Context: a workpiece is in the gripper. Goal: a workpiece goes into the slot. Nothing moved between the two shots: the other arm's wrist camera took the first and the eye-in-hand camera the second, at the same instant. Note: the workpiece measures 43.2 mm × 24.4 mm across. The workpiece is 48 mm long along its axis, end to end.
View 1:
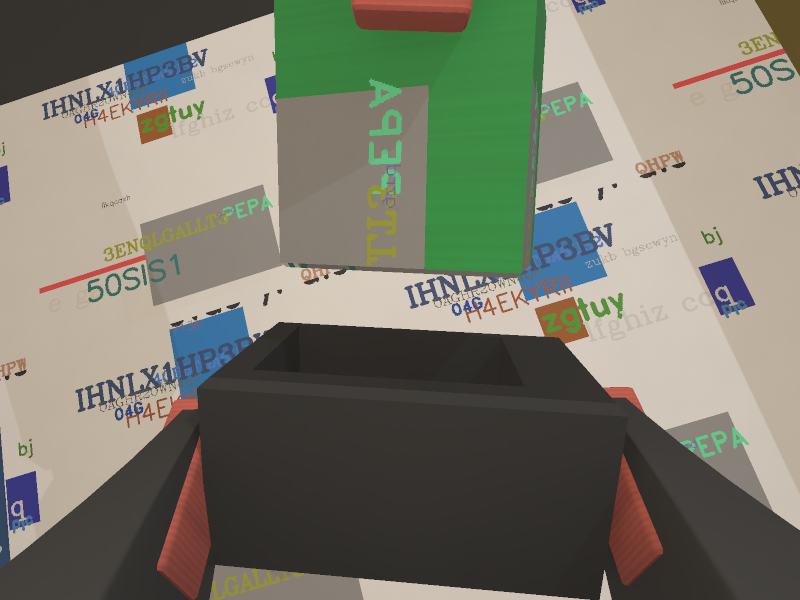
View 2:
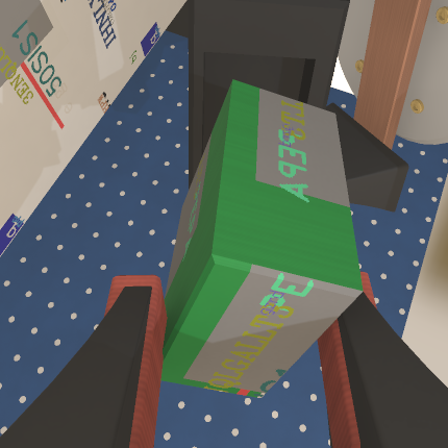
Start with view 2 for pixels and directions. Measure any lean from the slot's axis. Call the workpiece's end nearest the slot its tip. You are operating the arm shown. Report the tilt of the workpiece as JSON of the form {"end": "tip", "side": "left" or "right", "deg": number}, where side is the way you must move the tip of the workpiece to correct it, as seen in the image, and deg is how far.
{"end": "tip", "side": "left", "deg": 4.0}
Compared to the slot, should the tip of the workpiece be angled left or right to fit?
Left.
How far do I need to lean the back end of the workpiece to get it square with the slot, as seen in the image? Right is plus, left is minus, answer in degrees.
4.0°
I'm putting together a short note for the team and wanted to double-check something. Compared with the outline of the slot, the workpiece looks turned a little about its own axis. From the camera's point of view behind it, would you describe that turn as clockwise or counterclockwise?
Clockwise
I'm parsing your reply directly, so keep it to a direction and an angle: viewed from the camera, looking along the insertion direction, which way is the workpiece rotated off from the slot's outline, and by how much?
clockwise 15.1°
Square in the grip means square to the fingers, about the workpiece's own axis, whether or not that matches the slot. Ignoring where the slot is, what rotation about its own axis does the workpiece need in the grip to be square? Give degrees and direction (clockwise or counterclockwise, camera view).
18.6° counterclockwise
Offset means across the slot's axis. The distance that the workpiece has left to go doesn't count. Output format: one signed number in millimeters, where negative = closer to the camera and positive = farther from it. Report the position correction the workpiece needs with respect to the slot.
3.1
